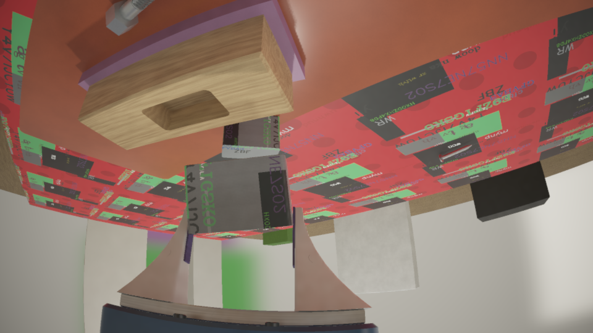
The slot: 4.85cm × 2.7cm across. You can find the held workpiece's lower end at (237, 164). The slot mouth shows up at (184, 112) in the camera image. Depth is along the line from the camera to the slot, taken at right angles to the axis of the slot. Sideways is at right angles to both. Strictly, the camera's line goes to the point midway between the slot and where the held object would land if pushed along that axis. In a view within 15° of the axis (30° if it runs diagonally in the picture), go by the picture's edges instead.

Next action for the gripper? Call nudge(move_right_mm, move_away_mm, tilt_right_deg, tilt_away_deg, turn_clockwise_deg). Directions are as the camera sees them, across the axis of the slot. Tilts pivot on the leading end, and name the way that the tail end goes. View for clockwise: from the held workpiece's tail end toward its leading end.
nudge(-30.4, 18.6, -7, -10, -14)

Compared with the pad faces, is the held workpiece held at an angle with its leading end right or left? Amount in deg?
6° left
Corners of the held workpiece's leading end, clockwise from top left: (182, 165), (284, 153), (287, 164), (200, 173)
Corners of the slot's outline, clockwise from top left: (139, 110), (207, 88), (231, 115), (166, 131)
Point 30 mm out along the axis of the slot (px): (177, 161)
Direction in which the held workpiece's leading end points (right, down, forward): [-0.12, -0.98, 0.18]
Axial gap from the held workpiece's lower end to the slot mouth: 36.9 mm
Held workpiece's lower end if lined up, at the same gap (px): (175, 173)
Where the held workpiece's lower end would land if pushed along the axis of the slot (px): (241, 99)
